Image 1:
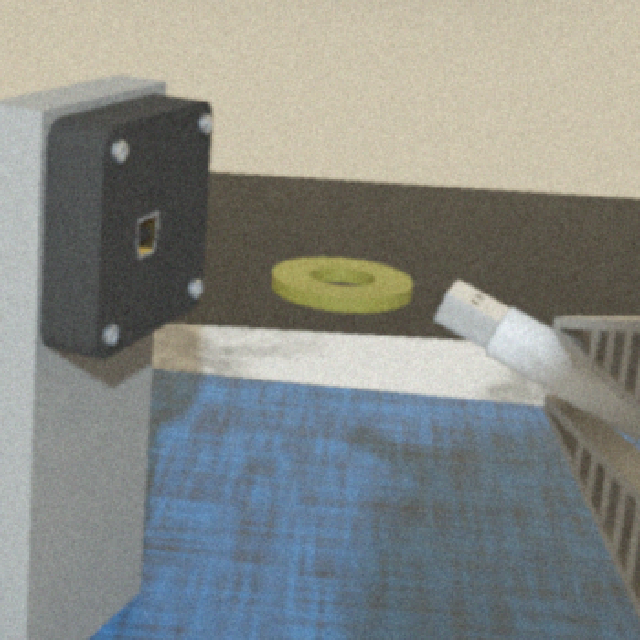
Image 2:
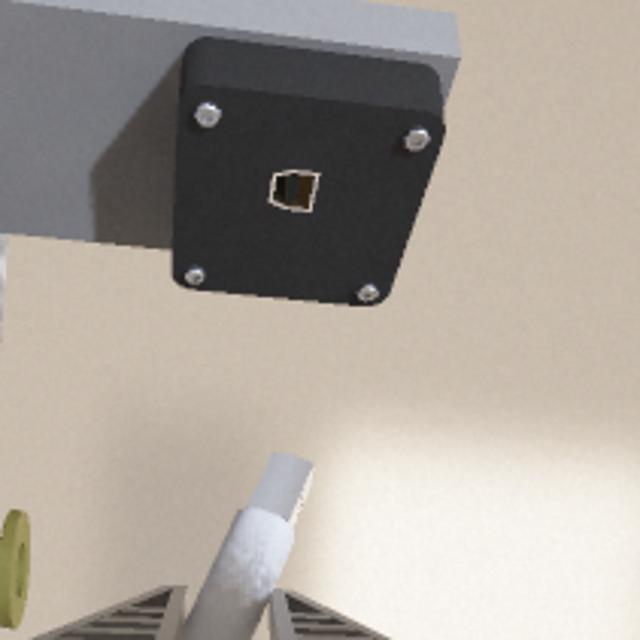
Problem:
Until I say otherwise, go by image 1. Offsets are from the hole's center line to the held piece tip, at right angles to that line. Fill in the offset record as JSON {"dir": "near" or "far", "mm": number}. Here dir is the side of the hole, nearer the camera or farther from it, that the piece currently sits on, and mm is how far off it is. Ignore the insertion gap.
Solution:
{"dir": "near", "mm": 4}

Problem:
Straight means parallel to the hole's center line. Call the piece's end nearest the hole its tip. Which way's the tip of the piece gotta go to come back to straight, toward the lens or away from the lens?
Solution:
Away

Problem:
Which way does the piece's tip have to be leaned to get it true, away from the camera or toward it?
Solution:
Away

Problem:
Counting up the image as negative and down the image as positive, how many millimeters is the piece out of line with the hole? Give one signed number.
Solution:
+2 mm

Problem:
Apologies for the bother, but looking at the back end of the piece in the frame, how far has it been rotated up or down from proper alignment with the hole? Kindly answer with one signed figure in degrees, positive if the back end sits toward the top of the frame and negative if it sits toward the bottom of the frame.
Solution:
-19.1°

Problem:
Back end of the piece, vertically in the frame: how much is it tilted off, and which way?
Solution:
19.1°, down

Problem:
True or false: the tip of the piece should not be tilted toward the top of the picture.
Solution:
True
